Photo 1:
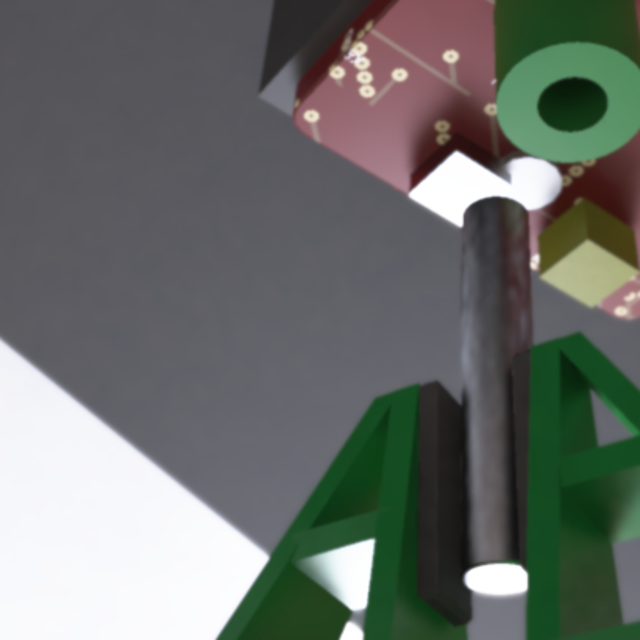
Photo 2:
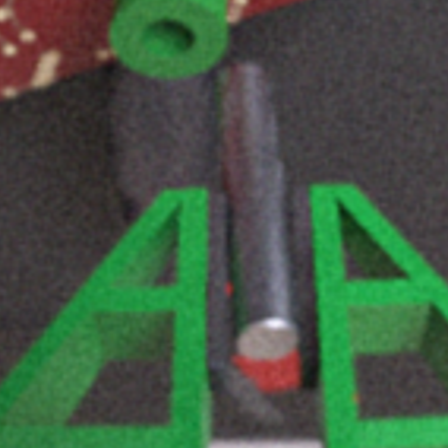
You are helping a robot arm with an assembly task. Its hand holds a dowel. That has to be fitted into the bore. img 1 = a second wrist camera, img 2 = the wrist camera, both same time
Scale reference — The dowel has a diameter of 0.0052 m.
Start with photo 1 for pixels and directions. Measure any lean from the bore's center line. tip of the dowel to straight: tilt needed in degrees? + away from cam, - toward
+7°

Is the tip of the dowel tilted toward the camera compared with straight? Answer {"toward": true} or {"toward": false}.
{"toward": true}

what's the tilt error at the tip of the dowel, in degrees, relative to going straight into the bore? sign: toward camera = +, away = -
+7°

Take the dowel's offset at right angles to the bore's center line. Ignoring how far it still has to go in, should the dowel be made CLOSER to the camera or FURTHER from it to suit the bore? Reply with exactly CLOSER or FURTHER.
CLOSER

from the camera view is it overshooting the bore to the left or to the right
to the left

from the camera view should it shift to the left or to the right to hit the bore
to the right
